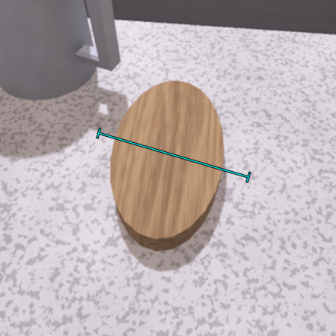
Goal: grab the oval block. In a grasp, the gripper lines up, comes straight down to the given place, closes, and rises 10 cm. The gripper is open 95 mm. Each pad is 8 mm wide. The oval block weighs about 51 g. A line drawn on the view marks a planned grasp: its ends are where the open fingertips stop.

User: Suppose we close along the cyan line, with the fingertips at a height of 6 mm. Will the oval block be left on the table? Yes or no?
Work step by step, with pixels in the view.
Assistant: Open fingertips: [98, 133] and [248, 177]
Way in: clear.
The fingers overlap it by 9 mm from their tips.
Width at the pads: 65 mm
Once gripped, the pads press on it about 10° from head-on.
Weight: about 51 g
Center of mass: [168, 153], 1 mm horizontally from the middle of where it's gripped
The pads can hold that.
Answer: No
